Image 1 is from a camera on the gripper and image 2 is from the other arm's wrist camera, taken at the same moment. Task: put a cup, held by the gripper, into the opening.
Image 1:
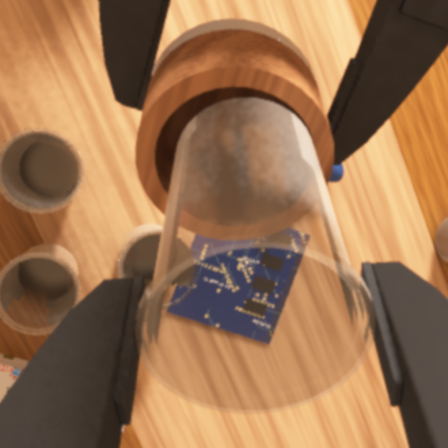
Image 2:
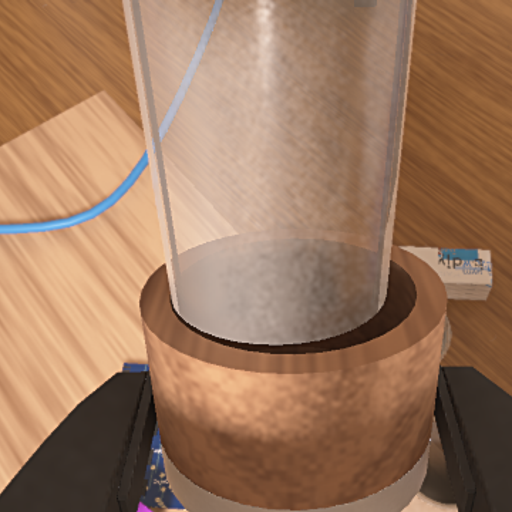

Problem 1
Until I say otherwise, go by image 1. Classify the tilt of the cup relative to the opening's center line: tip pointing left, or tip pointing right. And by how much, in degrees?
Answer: 0 degrees
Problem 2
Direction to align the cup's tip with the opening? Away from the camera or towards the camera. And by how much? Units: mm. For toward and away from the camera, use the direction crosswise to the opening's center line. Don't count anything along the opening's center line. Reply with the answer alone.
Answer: 0 mm
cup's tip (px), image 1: [245, 161]
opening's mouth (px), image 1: [235, 161]
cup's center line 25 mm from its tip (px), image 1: [249, 226]
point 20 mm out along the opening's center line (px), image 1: [237, 211]
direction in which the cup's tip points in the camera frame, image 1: [-0.06, -0.59, 0.80]
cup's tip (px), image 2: [279, 287]
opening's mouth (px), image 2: [293, 287]
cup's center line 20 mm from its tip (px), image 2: [275, 152]
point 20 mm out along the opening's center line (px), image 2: [290, 153]
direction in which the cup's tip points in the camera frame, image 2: [0.01, 0.85, 0.53]
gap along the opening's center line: 1 mm
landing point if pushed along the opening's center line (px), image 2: [279, 290]
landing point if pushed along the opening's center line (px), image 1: [245, 160]
